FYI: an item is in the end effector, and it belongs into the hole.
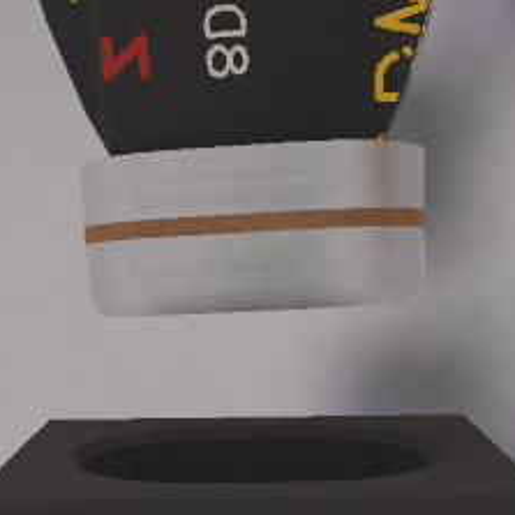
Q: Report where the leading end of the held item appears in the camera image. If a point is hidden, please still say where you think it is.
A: (257, 308)

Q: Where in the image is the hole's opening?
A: (257, 450)

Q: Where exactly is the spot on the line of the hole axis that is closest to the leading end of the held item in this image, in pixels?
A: (255, 311)

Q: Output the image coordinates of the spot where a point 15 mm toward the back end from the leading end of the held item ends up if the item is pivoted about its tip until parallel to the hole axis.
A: (255, 117)

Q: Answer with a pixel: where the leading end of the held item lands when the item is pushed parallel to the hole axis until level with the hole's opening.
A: (259, 442)

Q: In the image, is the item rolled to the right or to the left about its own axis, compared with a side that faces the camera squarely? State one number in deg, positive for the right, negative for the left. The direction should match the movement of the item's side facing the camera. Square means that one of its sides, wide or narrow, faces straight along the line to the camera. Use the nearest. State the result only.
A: -8

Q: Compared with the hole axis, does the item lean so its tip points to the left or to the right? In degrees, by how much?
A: right, 2°

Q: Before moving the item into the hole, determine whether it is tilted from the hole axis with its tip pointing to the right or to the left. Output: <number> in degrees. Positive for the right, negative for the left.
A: 2

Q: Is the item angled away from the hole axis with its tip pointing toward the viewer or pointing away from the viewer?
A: toward

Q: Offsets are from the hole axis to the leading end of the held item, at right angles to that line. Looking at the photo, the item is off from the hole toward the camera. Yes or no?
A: No

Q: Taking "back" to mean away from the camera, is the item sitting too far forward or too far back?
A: too far back

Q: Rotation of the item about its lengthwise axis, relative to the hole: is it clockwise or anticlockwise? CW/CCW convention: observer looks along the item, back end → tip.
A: clockwise
